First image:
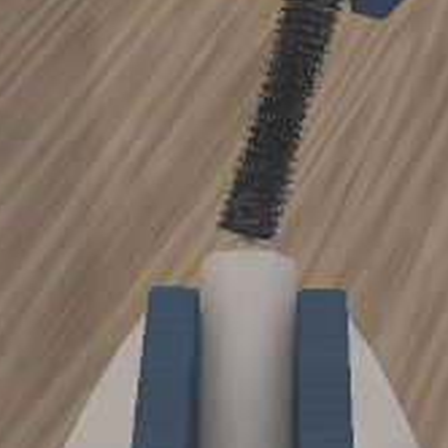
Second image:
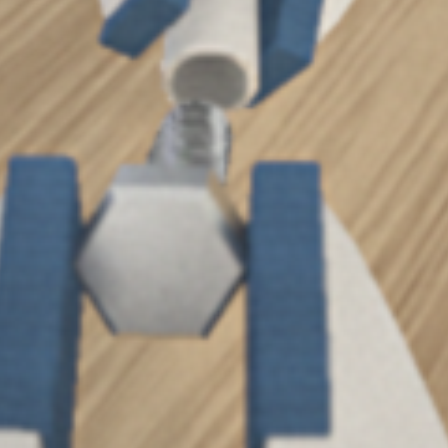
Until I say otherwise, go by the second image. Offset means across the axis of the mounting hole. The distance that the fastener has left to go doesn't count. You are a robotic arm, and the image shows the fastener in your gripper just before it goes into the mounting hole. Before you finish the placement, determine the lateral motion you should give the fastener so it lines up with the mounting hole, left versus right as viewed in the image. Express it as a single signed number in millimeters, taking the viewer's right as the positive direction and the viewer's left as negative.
+1.5 mm
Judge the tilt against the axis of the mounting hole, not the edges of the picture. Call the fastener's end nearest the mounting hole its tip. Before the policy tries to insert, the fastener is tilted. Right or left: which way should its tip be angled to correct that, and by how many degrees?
Left, 3 degrees
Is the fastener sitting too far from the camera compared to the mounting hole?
Yes
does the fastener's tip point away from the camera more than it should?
yes
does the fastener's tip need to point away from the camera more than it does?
no
